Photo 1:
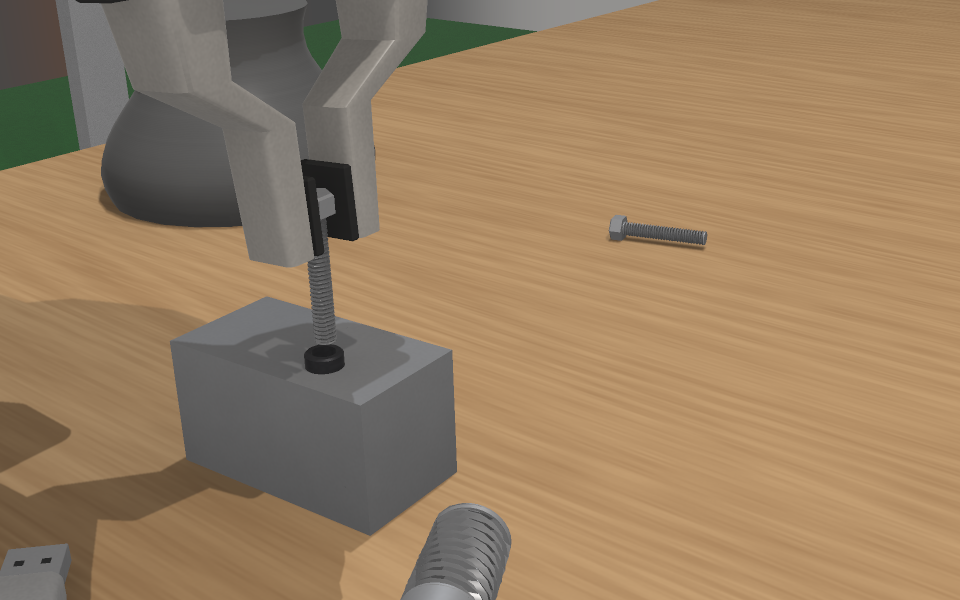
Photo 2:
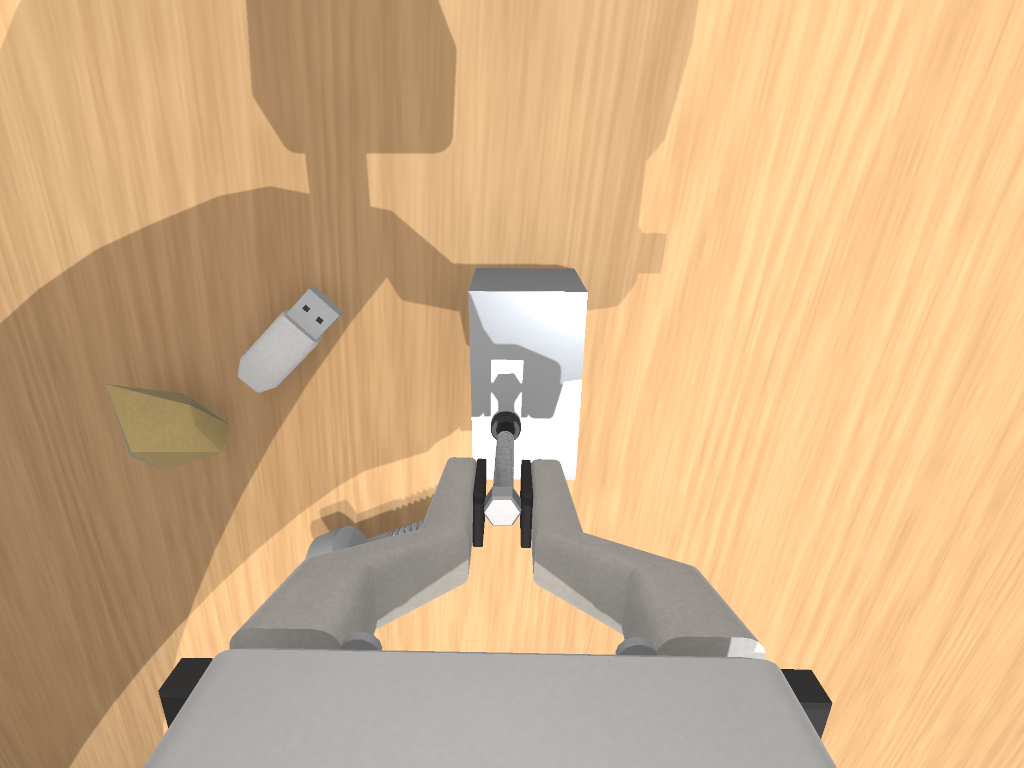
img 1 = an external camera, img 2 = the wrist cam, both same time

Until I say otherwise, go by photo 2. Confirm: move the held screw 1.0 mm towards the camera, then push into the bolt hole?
Yes. It's already straight, so go ahead.
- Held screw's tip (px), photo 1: [325, 340]
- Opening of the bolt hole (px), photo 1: [323, 351]
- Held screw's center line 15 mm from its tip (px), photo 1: [319, 276]
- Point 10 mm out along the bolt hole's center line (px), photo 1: [320, 309]
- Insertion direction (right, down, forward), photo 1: [0.03, 0.92, 0.39]
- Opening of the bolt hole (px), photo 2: [505, 430]
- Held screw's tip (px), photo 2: [505, 438]
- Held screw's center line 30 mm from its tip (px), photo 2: [502, 502]
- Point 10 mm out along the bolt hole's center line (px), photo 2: [505, 448]
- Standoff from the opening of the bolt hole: 2.9 mm
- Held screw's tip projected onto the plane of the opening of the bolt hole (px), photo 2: [505, 433]
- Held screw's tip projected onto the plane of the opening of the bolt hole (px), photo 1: [326, 352]
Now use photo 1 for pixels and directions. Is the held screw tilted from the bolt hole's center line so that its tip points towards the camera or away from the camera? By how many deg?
0°
